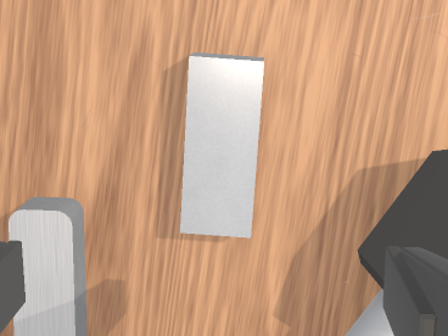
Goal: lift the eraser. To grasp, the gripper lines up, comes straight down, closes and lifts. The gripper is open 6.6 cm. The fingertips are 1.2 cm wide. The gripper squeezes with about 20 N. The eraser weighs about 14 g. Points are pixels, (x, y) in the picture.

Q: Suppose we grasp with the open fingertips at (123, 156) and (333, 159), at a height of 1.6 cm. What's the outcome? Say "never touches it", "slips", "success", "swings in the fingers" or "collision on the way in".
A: never touches it
